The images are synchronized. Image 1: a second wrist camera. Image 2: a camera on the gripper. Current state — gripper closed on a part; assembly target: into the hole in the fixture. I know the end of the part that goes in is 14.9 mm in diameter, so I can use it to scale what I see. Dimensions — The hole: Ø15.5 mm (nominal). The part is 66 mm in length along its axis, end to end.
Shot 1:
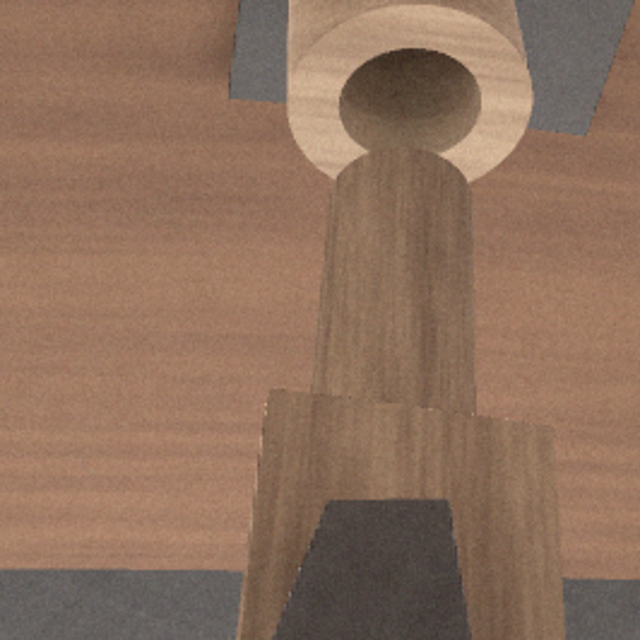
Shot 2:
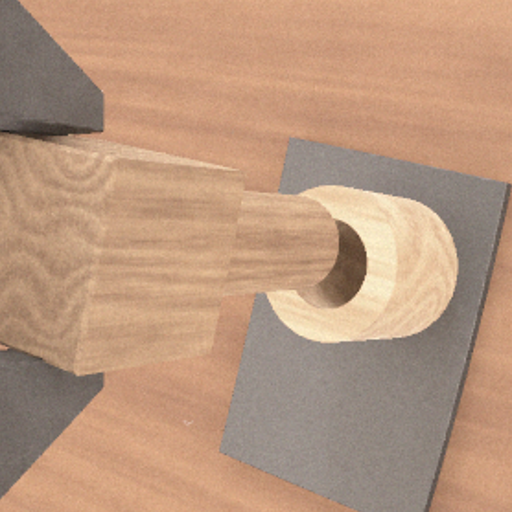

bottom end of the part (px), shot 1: (401, 203)
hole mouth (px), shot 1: (410, 105)
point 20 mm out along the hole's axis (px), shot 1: (422, 225)
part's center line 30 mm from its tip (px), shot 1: (392, 413)
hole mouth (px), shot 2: (326, 263)
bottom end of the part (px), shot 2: (296, 242)
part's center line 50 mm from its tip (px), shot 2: (103, 243)
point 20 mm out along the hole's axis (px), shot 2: (262, 259)
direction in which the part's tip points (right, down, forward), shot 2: [0.62, 0.00, 0.79]
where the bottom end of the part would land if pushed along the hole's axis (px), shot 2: (336, 245)
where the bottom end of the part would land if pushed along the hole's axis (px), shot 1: (395, 128)

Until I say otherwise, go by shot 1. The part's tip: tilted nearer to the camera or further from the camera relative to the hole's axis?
further

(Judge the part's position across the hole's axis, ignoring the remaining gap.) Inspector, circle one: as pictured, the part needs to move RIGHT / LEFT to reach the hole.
Right

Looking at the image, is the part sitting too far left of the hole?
Yes

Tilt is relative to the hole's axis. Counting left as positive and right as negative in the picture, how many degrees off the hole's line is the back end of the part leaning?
4°

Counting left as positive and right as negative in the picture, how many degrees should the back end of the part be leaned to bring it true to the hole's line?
-4°

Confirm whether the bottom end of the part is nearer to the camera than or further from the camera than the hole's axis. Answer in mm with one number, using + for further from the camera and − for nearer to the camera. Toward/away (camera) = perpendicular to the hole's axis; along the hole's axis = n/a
3.0

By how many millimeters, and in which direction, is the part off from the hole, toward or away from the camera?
3.0 mm away from the camera

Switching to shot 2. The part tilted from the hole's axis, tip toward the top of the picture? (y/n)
yes
